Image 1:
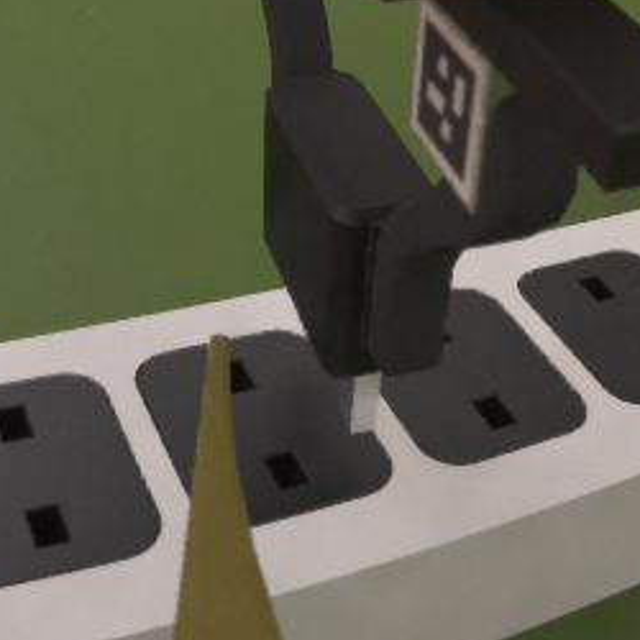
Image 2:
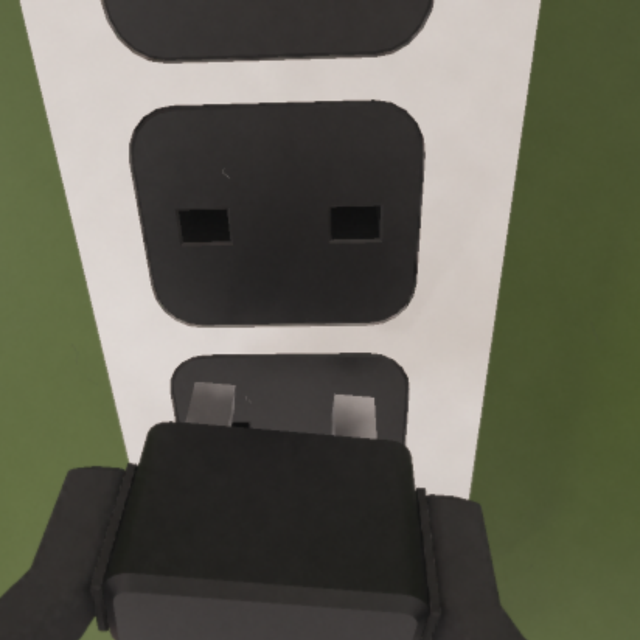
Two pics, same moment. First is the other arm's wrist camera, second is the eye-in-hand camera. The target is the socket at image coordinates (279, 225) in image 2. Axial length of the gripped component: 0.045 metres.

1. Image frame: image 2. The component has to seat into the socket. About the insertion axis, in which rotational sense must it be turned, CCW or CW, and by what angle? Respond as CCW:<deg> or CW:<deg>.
CCW:7

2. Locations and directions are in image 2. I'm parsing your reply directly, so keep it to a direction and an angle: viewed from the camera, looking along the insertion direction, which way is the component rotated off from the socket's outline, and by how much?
clockwise 7°

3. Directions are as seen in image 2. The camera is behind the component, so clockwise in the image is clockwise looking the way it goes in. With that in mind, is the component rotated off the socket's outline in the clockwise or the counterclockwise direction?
It's rotated off in the clockwise direction.

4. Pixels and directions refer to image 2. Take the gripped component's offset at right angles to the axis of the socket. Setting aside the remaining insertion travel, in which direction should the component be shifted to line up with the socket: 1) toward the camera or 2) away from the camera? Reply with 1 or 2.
1

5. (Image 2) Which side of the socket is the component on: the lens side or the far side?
the far side

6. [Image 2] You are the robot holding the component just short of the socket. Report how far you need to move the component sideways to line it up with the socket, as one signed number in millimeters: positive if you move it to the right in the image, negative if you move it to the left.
-3.8 mm

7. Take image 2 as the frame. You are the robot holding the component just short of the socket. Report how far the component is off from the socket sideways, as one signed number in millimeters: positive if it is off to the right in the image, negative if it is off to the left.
+3.8 mm

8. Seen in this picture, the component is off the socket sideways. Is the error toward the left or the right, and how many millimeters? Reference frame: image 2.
Toward the right, 3.8 mm

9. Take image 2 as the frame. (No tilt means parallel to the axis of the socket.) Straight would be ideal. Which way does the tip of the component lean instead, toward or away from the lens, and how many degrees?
Toward the lens, 4°
